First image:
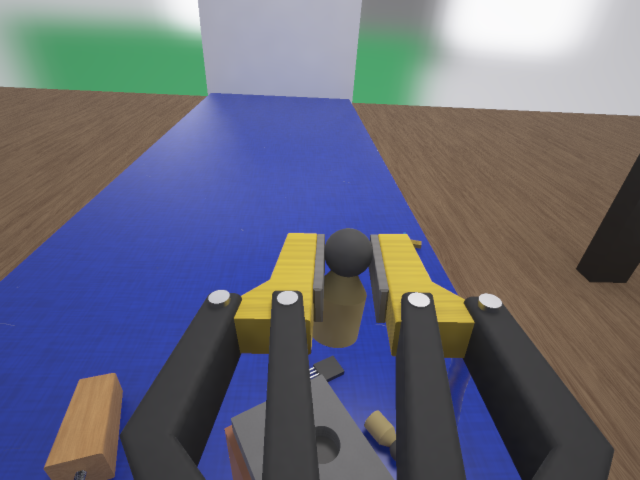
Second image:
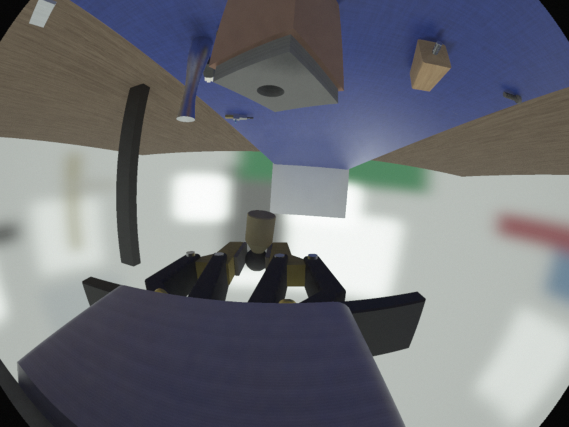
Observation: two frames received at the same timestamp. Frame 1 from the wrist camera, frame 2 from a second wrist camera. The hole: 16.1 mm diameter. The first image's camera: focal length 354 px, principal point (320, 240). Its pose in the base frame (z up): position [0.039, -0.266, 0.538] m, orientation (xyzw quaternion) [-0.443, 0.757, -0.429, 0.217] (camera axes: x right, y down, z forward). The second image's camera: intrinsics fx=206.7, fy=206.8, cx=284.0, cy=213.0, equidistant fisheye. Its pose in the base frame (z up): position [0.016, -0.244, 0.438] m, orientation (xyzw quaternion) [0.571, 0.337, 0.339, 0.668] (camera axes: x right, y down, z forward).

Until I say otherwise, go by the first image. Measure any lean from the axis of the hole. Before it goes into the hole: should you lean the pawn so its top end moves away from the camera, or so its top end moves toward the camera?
toward
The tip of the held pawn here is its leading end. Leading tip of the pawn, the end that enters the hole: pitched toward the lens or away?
Toward the lens
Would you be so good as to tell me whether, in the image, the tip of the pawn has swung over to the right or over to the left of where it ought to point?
It has swung 4° over to the left.
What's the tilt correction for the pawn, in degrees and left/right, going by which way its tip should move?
4° right
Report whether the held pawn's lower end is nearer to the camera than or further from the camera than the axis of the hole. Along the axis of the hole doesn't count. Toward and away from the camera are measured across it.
Nearer
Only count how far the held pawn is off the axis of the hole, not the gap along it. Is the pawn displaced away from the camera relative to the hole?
No
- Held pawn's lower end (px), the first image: (333, 332)
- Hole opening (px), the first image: (321, 444)
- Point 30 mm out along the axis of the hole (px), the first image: (326, 402)
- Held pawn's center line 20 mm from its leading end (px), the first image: (343, 278)
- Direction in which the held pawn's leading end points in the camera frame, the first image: [-0.14, 0.91, 0.39]
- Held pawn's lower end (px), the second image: (261, 214)
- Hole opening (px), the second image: (270, 91)
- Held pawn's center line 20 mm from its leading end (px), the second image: (258, 247)
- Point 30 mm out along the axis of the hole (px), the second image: (266, 139)
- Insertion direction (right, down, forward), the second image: [0.06, -0.99, -0.12]
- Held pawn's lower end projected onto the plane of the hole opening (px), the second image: (270, 89)
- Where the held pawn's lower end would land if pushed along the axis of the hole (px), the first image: (321, 449)
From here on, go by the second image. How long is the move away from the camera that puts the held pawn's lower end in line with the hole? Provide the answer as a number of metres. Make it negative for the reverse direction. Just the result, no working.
+0.002
